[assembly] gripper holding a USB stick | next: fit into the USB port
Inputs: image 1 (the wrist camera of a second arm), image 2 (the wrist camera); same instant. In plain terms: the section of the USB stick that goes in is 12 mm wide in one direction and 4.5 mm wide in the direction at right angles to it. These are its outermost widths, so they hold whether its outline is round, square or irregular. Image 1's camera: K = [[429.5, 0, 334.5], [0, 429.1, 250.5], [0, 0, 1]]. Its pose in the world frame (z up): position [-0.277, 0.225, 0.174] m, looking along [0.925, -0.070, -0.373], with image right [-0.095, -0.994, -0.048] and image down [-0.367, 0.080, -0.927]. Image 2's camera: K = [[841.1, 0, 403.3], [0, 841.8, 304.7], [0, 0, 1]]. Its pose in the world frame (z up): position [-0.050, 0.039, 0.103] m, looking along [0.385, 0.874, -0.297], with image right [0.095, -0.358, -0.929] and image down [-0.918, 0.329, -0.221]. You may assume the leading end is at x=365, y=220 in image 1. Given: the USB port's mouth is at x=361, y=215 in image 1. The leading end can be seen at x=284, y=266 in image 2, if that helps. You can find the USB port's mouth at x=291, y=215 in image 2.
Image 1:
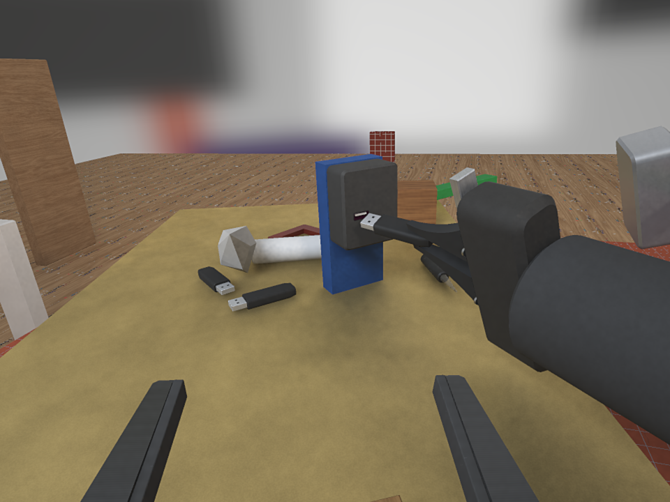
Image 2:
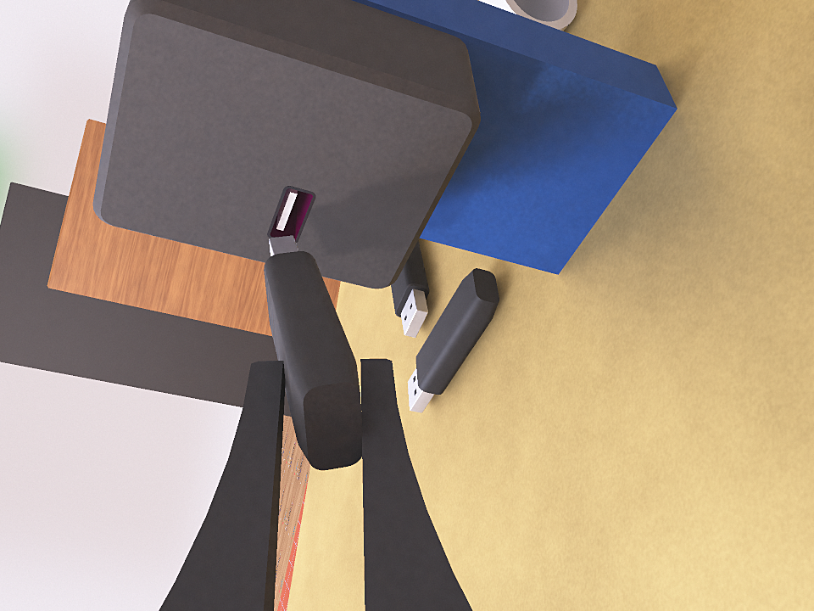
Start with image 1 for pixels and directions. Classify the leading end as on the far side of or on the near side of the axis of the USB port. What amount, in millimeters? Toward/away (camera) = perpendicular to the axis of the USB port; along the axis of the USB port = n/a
near side, 2.8 mm
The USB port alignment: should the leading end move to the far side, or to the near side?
far side
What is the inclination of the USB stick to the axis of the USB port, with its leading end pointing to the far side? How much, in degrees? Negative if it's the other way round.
-21
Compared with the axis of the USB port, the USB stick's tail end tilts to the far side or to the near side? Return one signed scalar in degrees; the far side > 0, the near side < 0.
21
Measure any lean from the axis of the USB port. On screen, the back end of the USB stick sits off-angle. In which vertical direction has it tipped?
Up
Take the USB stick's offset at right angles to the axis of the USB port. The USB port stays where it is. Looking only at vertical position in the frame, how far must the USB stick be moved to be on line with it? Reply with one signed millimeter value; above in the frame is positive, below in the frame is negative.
+1.8 mm
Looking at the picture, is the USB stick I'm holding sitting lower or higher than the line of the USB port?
lower
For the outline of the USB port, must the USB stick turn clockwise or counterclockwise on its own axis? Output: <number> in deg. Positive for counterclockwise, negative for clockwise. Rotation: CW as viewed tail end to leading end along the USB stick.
-20
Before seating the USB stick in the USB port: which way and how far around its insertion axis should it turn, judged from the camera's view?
clockwise 20°
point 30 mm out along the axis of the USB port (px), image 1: x=384, y=226
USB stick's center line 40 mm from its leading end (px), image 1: x=414, y=233
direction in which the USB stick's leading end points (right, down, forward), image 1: [-0.78, -0.26, 0.58]
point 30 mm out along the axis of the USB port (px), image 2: x=283, y=333
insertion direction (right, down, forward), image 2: [-0.05, -0.72, 0.69]
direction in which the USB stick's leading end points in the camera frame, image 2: [-0.24, -0.42, 0.87]
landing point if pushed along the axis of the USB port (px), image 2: x=286, y=228
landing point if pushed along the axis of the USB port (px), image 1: x=357, y=216
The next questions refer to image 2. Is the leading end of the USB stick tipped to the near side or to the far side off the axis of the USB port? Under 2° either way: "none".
far side
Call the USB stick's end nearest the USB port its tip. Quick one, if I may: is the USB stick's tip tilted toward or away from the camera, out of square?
Away
